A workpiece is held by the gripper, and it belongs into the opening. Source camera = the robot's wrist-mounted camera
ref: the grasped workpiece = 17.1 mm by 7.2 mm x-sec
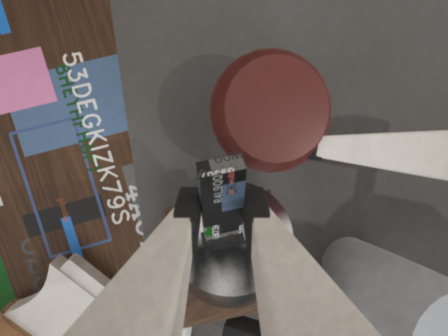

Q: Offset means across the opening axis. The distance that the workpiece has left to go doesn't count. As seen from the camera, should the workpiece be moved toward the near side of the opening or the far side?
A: near
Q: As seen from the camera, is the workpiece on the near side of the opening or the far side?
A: far
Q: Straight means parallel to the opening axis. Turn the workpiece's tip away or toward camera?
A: away
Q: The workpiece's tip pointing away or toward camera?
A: toward
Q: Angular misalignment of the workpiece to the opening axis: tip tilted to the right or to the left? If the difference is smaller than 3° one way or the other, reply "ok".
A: ok
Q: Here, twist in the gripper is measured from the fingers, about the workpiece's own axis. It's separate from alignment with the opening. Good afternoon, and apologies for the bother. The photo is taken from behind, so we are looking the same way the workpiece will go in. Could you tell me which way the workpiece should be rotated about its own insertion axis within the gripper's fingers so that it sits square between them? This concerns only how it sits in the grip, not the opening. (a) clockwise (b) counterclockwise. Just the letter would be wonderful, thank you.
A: a
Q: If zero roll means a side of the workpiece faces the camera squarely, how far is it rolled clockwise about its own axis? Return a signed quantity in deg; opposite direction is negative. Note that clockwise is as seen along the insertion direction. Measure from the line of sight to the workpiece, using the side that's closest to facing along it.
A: -12
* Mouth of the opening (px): (222, 238)
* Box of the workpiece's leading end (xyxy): [202, 219, 241, 241]
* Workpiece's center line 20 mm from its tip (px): (221, 207)
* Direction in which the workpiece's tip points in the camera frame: [0.01, 0.64, 0.77]
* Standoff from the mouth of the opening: 1.5 mm
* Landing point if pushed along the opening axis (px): (222, 231)
